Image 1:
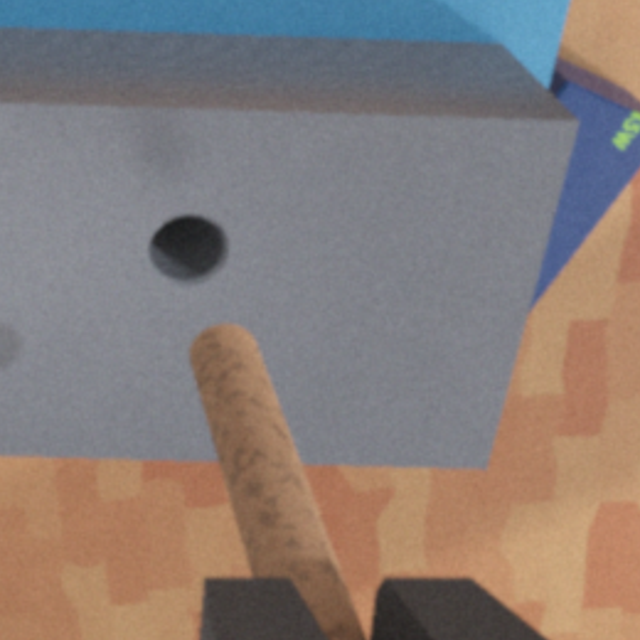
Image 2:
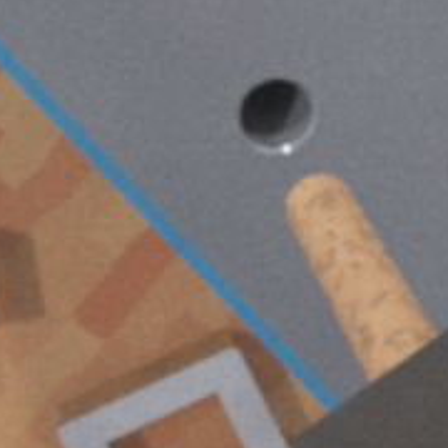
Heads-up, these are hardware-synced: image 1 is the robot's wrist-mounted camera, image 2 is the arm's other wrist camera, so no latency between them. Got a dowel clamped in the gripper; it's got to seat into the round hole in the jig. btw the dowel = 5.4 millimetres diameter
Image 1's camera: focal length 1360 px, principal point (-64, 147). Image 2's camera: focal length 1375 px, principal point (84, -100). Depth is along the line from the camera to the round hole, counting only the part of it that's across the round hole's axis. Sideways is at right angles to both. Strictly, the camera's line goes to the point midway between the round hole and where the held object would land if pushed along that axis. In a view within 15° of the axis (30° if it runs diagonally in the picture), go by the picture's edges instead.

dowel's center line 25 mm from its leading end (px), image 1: (298, 579)
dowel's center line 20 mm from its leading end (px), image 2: (395, 342)
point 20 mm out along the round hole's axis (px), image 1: (229, 380)
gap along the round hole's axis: 17.2 mm
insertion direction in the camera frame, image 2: [-0.09, -0.25, 0.97]
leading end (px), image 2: (318, 205)
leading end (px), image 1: (223, 352)
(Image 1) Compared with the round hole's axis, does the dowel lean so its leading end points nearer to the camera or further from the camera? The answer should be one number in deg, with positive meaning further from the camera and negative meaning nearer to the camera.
0.0
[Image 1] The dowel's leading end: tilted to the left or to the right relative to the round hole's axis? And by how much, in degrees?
0.0°
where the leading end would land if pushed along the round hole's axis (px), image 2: (271, 120)
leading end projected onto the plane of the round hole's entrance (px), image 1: (187, 244)
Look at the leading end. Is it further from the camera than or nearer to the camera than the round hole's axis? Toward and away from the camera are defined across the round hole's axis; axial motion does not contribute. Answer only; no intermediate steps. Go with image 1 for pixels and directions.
nearer
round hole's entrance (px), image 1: (186, 250)
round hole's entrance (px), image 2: (277, 115)
